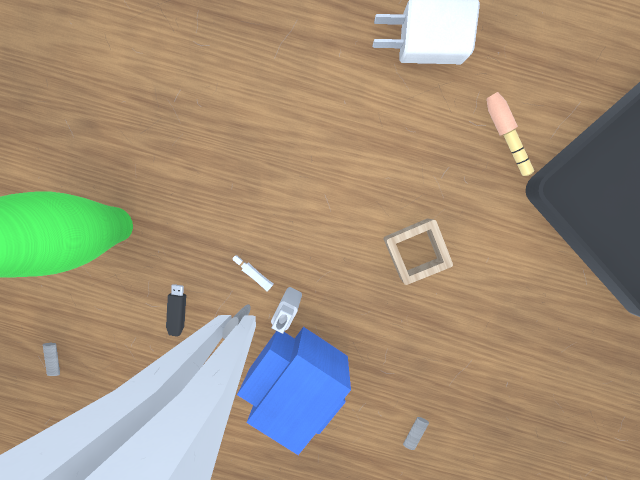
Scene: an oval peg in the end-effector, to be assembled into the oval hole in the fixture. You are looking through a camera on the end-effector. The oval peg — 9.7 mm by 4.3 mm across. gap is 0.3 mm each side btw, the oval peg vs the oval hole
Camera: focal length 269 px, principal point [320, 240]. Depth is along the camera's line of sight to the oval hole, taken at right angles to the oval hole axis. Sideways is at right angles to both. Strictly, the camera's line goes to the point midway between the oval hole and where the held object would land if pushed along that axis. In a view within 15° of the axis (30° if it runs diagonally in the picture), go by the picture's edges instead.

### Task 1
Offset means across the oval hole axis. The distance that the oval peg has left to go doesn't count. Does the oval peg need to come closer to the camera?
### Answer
No.
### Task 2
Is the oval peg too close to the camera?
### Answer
Yes.
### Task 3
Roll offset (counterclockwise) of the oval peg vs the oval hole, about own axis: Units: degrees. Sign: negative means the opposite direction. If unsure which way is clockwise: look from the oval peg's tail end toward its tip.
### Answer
-5
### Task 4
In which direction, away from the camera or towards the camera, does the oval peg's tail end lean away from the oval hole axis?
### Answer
Towards
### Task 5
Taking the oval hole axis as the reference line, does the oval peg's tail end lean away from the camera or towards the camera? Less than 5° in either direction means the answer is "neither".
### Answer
Towards
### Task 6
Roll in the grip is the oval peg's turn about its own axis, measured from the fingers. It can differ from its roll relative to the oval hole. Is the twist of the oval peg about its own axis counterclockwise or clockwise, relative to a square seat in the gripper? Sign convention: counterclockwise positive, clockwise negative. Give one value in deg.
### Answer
-31
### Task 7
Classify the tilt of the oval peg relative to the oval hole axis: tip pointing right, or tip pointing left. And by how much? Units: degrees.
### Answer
0°
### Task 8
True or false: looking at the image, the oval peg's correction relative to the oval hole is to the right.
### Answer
True
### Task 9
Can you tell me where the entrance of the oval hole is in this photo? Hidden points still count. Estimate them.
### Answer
[281, 322]
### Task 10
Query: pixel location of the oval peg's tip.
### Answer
[244, 313]
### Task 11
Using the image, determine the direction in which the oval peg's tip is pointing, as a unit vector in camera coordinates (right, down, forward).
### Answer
[-0.07, 0.04, 1.00]
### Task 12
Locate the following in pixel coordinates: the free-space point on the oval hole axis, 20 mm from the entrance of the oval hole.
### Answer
[274, 339]
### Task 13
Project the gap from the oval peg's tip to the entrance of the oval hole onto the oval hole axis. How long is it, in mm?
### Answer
25.2 mm
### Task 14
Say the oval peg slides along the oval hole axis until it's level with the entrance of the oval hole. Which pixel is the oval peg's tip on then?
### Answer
[257, 294]
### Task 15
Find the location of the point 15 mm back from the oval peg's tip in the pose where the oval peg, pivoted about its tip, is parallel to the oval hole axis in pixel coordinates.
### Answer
[233, 328]
